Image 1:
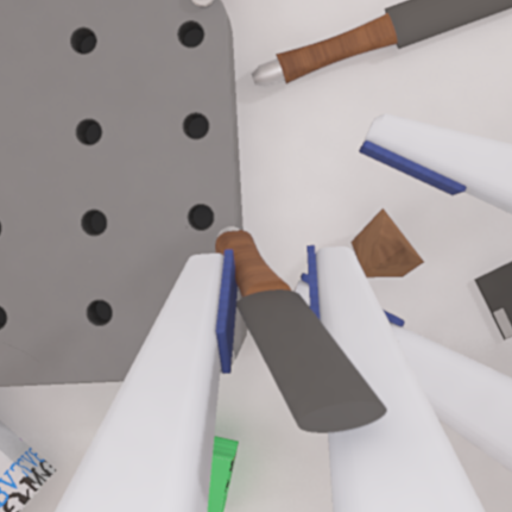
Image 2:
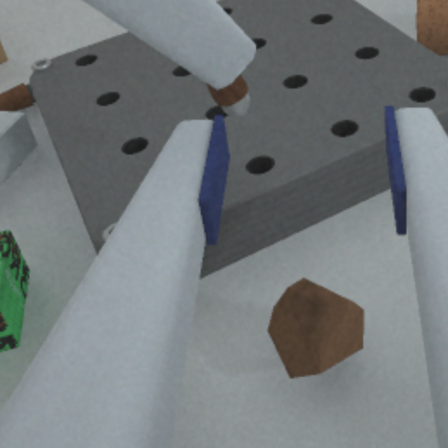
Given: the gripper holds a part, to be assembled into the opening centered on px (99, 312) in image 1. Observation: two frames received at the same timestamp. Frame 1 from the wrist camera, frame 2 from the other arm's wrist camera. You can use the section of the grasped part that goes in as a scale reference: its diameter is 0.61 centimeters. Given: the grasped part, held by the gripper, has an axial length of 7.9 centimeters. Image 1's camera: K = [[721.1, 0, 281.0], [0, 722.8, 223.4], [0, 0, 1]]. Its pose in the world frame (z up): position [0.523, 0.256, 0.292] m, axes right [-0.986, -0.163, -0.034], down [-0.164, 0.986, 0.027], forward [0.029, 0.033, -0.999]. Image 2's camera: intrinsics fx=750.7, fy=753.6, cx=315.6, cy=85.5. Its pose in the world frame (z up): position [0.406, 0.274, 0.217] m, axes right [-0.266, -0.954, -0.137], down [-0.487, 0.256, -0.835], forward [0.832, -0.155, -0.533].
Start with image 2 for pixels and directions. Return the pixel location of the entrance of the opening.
(134, 145)

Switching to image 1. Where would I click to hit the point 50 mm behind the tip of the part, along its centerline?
(284, 324)

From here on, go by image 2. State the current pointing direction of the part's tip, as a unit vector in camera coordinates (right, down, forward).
[0.23, 0.57, 0.79]

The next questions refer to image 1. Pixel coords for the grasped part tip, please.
(228, 236)

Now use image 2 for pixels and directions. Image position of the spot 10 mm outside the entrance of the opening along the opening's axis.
(124, 113)

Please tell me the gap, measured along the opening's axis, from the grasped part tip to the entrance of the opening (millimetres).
22.6 mm

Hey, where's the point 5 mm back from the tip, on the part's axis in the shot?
(233, 97)

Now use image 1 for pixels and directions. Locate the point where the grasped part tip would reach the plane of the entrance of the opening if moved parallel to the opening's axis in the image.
(237, 232)

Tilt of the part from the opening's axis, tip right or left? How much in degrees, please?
Left, 16°

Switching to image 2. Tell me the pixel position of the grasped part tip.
(240, 110)

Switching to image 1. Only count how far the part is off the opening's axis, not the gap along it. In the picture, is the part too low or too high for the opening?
It's too high in the picture.

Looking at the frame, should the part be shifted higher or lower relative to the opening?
Lower

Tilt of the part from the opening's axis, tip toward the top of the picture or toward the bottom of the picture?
Up

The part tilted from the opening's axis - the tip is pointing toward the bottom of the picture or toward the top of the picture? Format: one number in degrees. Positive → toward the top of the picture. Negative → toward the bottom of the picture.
14

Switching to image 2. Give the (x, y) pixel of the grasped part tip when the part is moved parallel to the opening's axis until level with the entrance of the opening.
(259, 192)

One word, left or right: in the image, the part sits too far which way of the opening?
right

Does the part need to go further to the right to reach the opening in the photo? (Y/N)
N
